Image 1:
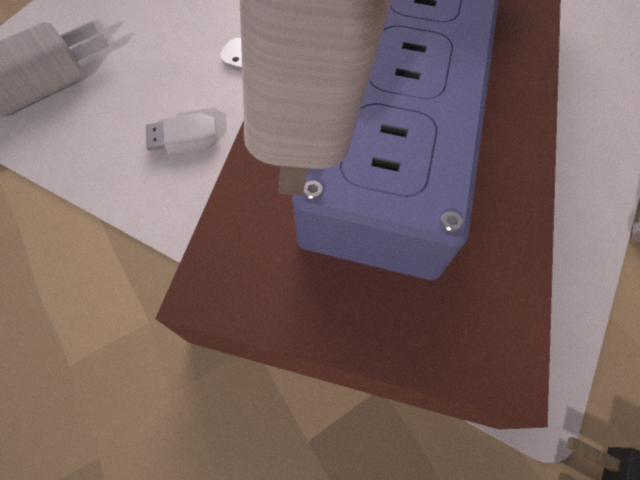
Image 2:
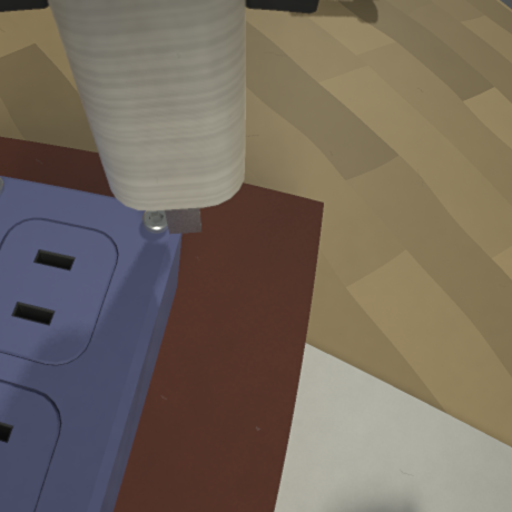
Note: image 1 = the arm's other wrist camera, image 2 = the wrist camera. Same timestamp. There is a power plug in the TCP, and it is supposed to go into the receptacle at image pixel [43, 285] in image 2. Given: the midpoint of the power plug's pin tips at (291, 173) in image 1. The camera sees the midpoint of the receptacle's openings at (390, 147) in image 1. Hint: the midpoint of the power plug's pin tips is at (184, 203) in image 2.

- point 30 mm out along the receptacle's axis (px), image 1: (409, 64)
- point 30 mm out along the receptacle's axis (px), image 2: (14, 192)
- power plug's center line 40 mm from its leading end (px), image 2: (162, 53)
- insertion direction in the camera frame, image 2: [0.00, 0.43, 0.90]
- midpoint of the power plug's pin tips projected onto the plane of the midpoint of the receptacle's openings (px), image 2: (182, 225)
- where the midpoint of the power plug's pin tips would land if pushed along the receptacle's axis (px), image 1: (293, 189)

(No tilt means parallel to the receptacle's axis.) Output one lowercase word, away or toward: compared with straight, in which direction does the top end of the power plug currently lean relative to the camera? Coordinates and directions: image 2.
toward

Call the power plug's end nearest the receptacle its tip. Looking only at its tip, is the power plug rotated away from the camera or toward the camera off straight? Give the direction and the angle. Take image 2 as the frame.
Away from the camera, 3°

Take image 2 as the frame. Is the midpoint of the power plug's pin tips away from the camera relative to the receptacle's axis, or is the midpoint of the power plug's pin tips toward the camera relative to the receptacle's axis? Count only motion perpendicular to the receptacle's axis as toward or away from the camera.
away

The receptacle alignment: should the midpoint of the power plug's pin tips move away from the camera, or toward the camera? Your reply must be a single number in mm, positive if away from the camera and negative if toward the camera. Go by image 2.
-12

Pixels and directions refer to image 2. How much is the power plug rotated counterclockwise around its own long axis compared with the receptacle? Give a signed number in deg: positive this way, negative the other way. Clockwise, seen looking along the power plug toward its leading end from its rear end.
15

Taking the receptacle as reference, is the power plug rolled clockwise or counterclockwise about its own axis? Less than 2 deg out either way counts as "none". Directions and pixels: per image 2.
counterclockwise

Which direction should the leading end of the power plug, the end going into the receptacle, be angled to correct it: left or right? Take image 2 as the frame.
left

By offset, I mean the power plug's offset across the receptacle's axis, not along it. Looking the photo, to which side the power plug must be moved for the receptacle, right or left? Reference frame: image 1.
Right

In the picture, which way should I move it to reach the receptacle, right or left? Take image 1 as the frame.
right
